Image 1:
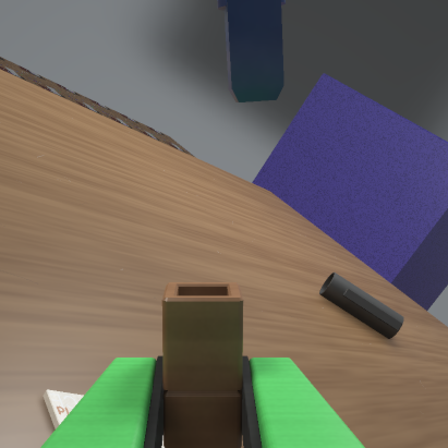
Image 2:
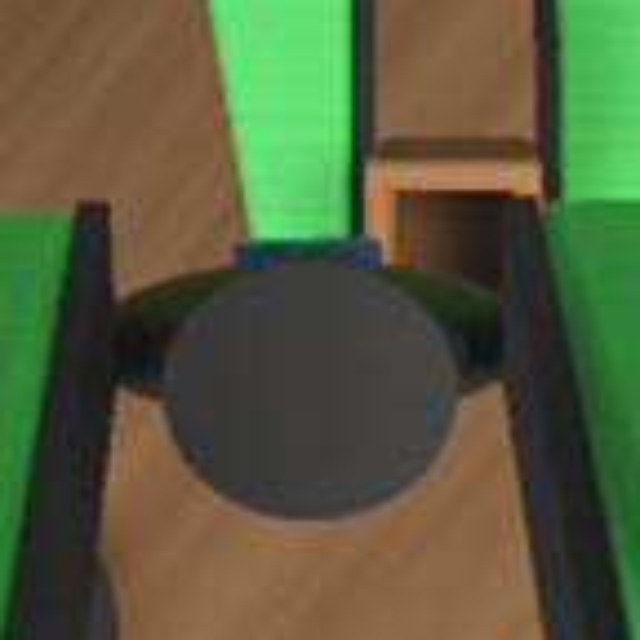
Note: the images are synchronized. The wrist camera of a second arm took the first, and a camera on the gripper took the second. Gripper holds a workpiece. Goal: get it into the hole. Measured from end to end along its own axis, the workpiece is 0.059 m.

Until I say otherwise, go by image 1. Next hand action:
Swing the workpiece's tail end 4° right and 5° away from the camera, pivoting on its leading end. Shift the workpiece 7.7 mm left. Then push it straight in.
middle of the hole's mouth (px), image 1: [202, 289]
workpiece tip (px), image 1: [255, 101]
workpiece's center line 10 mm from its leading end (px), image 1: [252, 27]
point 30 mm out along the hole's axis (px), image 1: [202, 85]
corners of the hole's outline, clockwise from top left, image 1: [178, 284], [227, 284], [229, 295], [176, 295]
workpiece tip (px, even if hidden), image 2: [307, 303]
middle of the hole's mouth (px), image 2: [453, 249]
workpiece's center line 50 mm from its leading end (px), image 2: [309, 369]
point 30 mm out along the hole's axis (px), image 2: [448, 308]
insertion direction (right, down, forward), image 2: [0.09, 0.05, 0.99]
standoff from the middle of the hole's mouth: 27.8 mm
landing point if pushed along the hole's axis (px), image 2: [336, 249]
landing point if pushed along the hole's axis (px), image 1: [253, 289]
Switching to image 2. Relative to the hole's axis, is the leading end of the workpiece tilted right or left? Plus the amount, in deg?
left, 4°
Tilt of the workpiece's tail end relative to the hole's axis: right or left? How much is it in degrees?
right, 4°
